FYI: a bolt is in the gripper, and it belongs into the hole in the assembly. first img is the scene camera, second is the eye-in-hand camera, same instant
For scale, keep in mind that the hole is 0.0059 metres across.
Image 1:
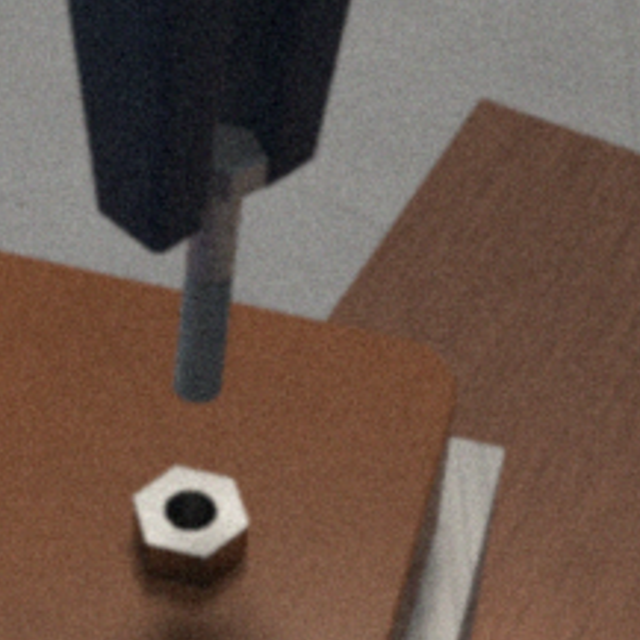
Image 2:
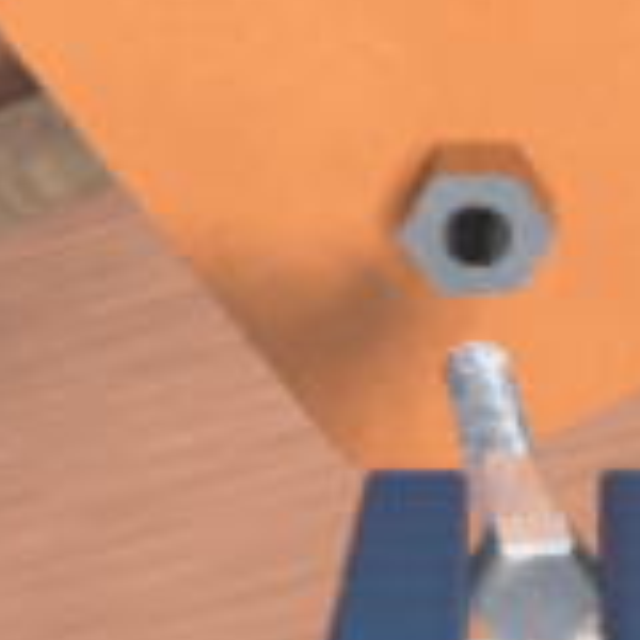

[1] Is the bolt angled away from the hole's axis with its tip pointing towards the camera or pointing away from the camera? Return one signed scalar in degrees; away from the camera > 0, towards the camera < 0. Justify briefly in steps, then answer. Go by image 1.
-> If it were straight, the bolt would be seen about 42° from end-on
It's seen about 52° from end-on
Its rear end leans 52 - 42 = 10° away from the camera, so its tip points towards the camera
Final answer: -10

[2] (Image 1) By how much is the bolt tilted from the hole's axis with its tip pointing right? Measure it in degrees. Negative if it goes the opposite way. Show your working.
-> Tip at x=196, y=390
20 mm back along its center line: x=213, y=229
If it were straight, that would be at x=202, y=250
The difference has a component of 11.0 px right
At about 10.41 px/mm, that's 11.0 / 10.41 = 1.1 mm
Its rear end leans asin(1.1 / 20) = 3° that way, so its tip points left
Final answer: -3

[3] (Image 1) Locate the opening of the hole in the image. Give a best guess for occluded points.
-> x=190, y=510

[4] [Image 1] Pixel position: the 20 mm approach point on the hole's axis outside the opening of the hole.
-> x=195, y=385

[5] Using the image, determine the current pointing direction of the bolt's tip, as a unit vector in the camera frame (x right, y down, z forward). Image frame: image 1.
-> [-0.06, 0.82, 0.57]

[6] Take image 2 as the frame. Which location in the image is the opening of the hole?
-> x=476, y=236

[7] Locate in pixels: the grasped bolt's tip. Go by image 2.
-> x=475, y=369

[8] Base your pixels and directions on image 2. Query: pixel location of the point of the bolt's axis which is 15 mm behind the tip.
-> x=504, y=476

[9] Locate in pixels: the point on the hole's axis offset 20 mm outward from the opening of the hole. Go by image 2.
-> x=471, y=376

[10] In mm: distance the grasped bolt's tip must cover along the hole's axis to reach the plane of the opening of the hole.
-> 19.1 mm

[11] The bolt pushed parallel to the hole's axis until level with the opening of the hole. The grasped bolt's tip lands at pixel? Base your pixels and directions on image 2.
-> x=480, y=236

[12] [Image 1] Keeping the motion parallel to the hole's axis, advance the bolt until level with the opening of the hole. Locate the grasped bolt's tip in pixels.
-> x=192, y=509

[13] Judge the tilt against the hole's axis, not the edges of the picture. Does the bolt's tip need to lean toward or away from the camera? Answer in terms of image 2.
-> It needs to lean toward the camera.

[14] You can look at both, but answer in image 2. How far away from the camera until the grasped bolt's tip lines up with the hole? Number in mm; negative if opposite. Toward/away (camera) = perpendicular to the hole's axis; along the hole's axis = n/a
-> 0.0
